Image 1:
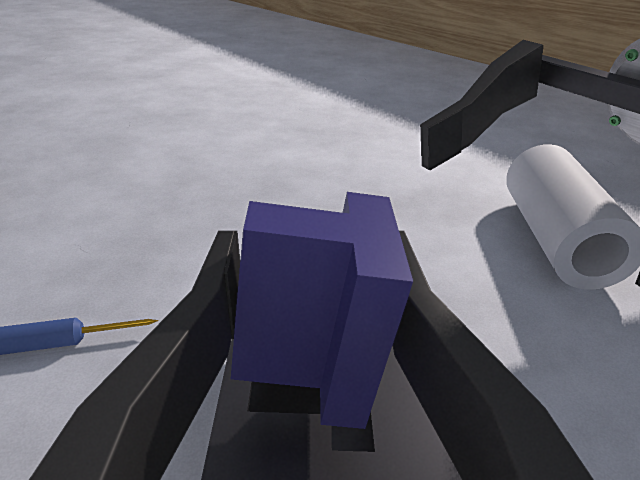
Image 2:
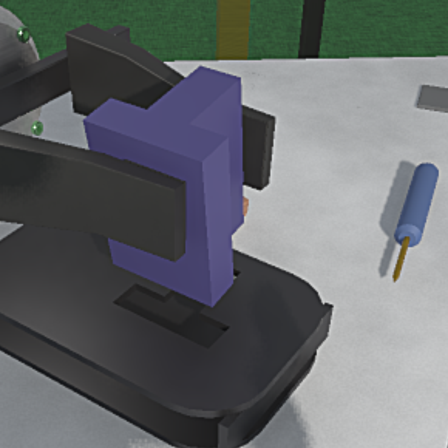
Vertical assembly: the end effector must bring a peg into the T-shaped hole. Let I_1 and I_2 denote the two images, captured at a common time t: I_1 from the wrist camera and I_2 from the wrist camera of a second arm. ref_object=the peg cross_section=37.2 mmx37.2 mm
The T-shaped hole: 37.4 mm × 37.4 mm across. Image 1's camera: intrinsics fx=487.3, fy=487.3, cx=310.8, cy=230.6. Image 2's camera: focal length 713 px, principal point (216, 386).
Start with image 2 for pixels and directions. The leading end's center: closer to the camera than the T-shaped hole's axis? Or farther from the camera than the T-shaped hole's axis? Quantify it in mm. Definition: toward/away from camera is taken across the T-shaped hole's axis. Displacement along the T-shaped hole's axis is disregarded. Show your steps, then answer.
Image 2: leading end at (195, 249), T-shaped hole at (193, 293)
Image 1: leading end at (297, 367), T-shaped hole at (309, 395)
Let g be the gap along the axis, d the offset away from image 2's camera, and s the offset to the right in image 2
s ≈ 0.7 mm
In image 2 it looks 14.0 mm out along the axis: 0.77 g + 0.64 d = 14.0
In image 1 it looks 7.5 mm out along the axis: 0.63 g - 0.46 d + 0.62 s = 7.5
Solving: g = 14.5 mm, d = 4.5 mm
=> Farther, 4.5 mm

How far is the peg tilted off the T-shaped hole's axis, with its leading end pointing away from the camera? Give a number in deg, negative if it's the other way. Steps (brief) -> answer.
Leading end at (195, 249)
30 mm back along its center line: (188, 168)
If it were straight, that would be at (195, 163)
The difference has a component of 4.9 px closer to the camera
At about 1.83 px/mm, that's 4.9 / 1.83 = 2.7 mm
Its tail end leans asin(2.7 / 30) = 5° that way, so its leading end points farther from the camera
=> +5

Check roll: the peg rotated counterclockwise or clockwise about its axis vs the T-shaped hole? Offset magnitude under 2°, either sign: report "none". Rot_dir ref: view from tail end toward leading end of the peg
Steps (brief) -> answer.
Across its leading end, its midline runs from (148, 230) to (245, 269)
Matched to the T-shaped hole, that would run from (148, 229) to (244, 270)
So it's rolled about 1° counterclockwise
=> none

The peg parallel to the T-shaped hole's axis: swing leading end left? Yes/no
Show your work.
Leading end at (195, 249)
30 mm back along its center line: (188, 168)
If it were straight, that would be at (195, 163)
The difference has a component of 7.0 px left
At about 3.5 px/mm, that's 7.0 / 3.5 = 2.0 mm
Its tail end leans asin(2.0 / 30) = 4° that way, so its leading end points right
=> Yes

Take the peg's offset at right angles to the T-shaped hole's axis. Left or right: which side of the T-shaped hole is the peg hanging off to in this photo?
right

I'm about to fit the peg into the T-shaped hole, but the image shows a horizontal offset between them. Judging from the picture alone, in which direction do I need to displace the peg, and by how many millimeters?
Left, 0.7 mm.
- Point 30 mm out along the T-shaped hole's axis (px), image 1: (312, 323)
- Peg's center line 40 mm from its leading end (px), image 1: (317, 257)
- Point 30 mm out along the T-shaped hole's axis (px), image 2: (192, 215)
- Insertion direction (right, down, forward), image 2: [-0.02, 0.68, 0.73]
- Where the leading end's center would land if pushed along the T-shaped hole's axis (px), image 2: (195, 284)
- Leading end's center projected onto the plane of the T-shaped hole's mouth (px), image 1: (296, 400)

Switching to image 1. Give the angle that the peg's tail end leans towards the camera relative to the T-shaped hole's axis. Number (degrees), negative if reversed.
0
